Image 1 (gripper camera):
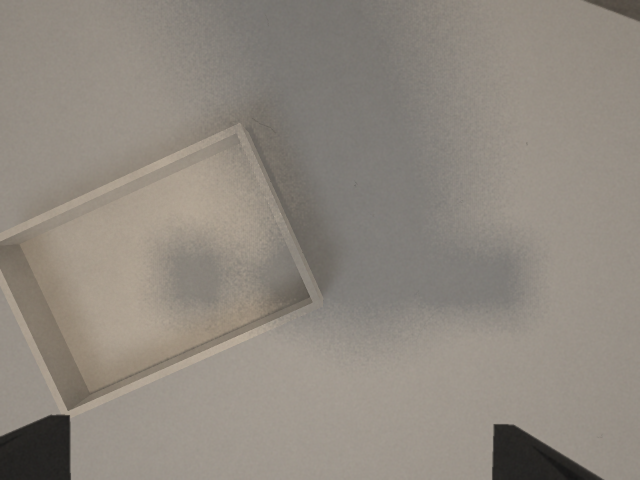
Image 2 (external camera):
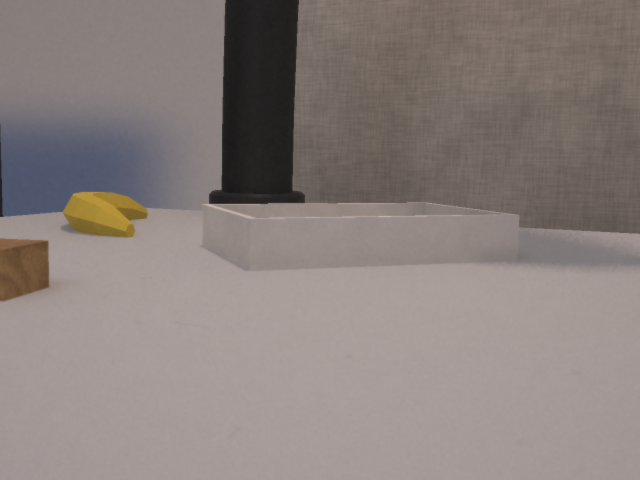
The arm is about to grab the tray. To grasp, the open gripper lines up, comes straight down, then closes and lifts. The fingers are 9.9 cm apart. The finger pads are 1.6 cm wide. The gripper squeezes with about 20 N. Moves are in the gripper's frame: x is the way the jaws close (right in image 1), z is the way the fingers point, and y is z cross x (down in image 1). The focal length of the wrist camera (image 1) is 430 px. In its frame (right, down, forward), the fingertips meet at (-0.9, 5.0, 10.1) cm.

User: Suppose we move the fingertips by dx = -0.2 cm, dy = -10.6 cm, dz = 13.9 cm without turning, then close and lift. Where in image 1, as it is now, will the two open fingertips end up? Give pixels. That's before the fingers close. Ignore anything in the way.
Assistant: (215, 124) and (396, 126)

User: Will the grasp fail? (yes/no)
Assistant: yes
